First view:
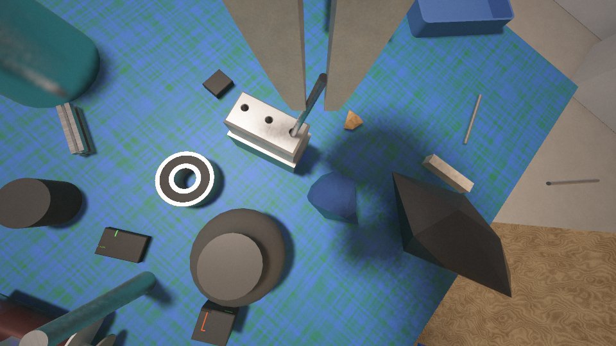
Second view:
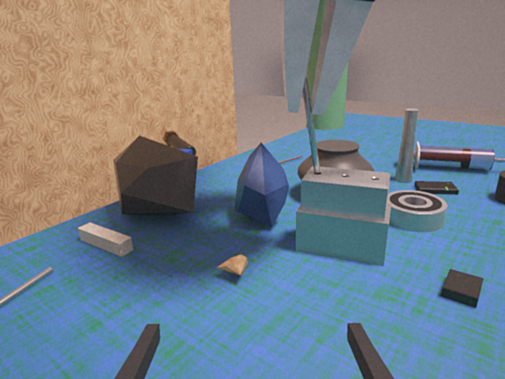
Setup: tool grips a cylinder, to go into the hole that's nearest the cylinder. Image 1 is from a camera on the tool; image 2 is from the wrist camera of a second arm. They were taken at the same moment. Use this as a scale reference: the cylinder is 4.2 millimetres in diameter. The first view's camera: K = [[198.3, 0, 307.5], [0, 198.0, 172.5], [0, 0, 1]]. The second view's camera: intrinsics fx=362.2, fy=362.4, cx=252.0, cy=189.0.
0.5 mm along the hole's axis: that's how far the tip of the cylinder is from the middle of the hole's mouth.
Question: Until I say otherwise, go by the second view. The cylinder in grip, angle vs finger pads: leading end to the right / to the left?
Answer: right
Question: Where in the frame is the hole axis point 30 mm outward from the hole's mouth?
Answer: [319, 130]
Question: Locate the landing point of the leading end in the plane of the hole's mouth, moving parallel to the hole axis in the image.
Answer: [317, 172]
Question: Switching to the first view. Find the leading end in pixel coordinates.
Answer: [292, 134]
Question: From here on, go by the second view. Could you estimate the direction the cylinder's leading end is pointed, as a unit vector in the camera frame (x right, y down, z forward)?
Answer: [0.20, 0.89, 0.40]
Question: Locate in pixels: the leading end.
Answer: [317, 171]
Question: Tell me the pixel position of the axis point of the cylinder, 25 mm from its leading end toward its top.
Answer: [312, 137]
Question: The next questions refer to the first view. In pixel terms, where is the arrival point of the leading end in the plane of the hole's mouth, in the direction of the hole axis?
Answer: [292, 134]
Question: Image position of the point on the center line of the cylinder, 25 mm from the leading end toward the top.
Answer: [301, 119]
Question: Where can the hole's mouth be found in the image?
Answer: [292, 131]
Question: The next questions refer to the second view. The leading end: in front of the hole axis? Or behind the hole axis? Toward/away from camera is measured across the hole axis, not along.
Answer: behind
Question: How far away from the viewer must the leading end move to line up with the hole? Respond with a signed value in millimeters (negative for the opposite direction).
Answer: -2.1
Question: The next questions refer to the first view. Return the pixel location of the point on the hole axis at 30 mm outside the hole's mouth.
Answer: [294, 112]
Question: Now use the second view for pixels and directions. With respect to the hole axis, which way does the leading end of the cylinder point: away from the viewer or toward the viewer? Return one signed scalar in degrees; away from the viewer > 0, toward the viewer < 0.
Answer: 4
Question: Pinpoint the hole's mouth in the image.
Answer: [317, 173]
